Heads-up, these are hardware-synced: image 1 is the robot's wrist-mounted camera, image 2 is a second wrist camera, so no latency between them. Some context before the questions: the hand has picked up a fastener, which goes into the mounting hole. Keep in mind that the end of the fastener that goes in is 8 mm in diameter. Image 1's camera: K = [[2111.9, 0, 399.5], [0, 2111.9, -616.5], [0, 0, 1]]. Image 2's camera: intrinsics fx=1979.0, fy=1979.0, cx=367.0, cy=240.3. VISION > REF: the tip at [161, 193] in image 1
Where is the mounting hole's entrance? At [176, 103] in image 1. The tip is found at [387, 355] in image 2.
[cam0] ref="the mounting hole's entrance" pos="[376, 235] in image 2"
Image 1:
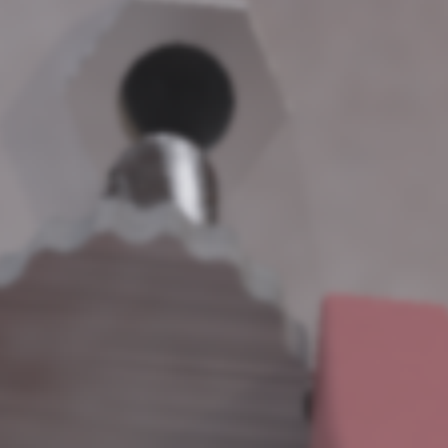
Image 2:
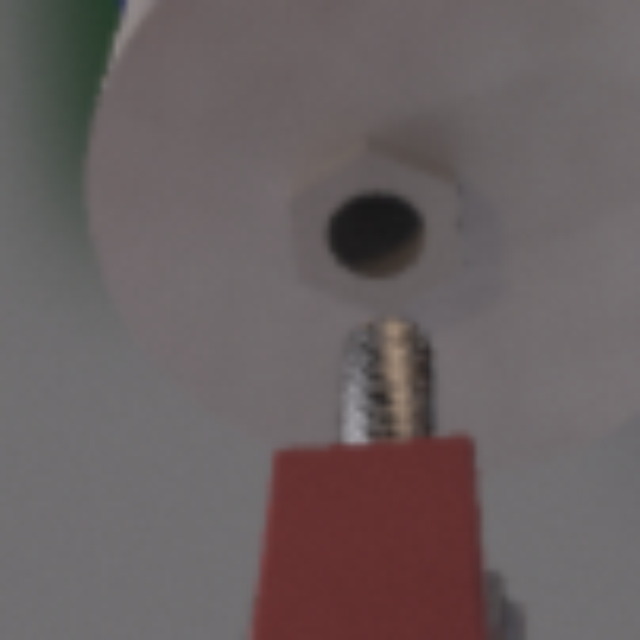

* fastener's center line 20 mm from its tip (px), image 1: [144, 291]

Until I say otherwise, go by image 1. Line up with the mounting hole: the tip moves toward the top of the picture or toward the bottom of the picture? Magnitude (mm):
up, 1.1 mm

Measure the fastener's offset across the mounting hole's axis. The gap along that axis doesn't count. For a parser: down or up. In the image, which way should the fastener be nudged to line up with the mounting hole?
up
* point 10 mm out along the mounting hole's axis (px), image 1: [169, 137]
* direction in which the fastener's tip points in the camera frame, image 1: [-0.06, 0.09, 0.99]
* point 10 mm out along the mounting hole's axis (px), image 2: [375, 293]
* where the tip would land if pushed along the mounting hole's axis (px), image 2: [388, 233]

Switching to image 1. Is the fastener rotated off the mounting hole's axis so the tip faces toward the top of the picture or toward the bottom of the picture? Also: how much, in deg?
0°
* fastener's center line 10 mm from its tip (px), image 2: [387, 426]
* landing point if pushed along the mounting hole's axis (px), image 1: [175, 117]
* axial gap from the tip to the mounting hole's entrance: 20.1 mm
